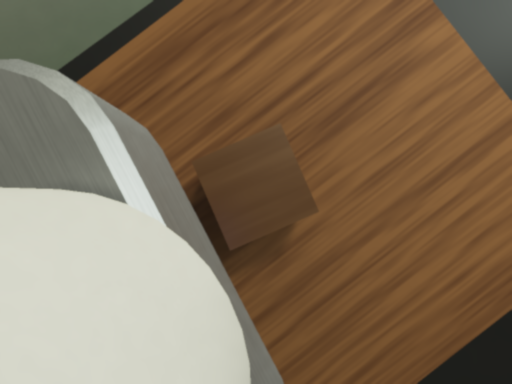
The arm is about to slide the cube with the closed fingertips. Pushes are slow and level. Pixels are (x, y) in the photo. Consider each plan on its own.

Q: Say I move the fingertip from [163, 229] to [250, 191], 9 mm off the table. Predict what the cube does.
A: It slides along with almost no turn.

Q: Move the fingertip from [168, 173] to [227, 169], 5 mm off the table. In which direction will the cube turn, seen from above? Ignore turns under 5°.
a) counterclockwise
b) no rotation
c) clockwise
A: c

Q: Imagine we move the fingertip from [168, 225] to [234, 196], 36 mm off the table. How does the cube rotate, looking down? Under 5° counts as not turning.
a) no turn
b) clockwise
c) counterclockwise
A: a

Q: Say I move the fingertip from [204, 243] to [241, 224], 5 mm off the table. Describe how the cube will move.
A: It slides, and turns counterclockwise by about 15° (seen from above).

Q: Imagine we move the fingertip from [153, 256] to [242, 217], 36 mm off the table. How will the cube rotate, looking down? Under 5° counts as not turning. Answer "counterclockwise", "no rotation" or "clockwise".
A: counterclockwise
